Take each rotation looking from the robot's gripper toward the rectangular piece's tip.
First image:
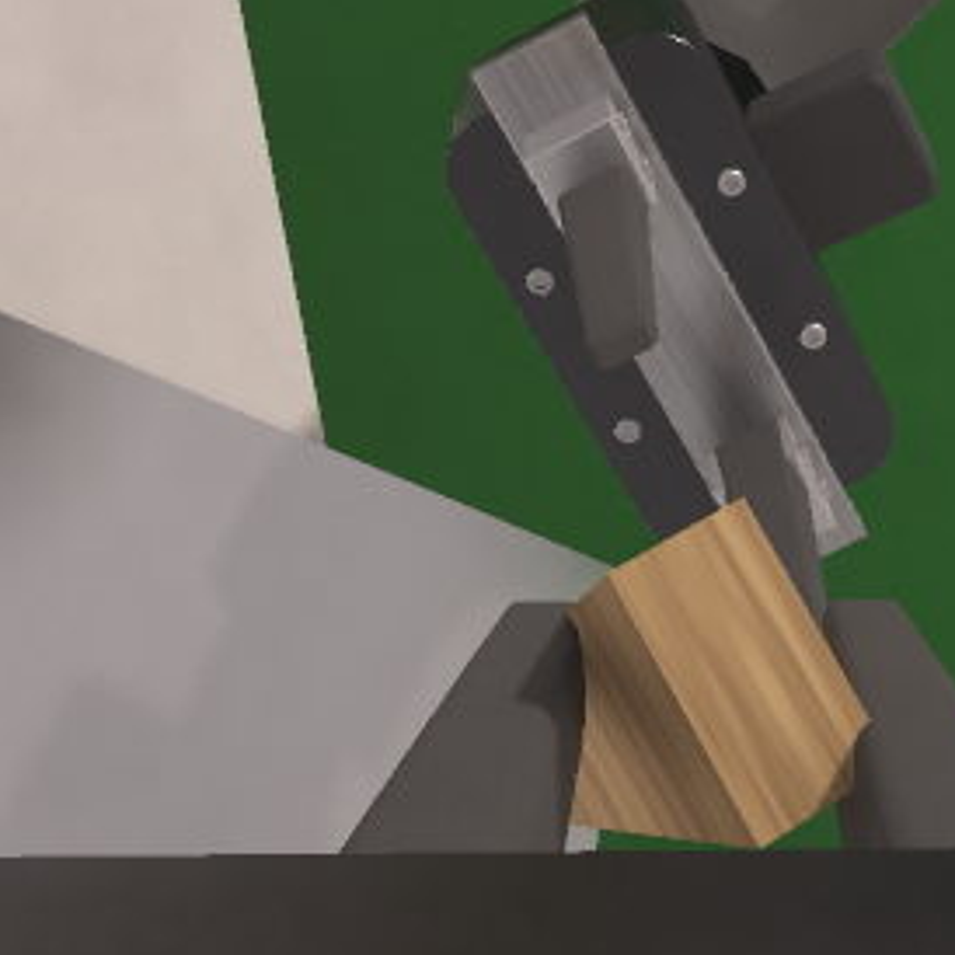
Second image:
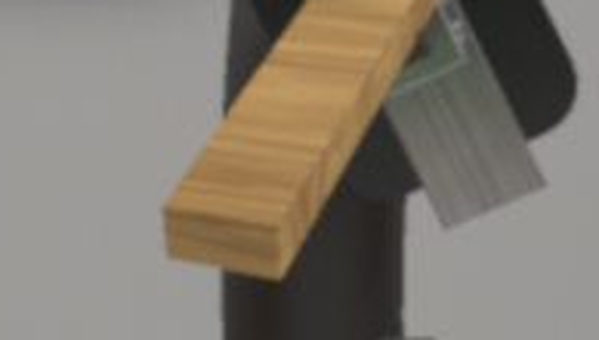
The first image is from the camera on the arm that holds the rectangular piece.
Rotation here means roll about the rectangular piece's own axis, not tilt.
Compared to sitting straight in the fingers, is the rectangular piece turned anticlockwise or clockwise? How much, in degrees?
30° anticlockwise

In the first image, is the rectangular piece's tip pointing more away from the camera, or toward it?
Away
